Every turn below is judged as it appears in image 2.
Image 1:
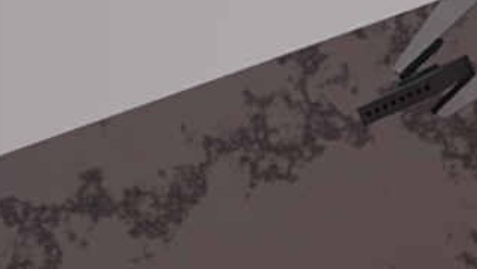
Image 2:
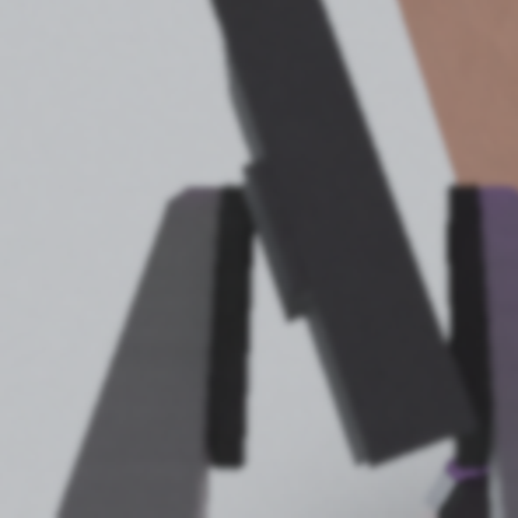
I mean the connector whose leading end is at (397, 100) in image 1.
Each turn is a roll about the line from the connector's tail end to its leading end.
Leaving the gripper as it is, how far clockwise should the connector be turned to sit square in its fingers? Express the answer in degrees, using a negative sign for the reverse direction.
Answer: 20
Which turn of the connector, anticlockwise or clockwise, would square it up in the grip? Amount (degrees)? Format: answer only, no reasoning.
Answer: 20° clockwise
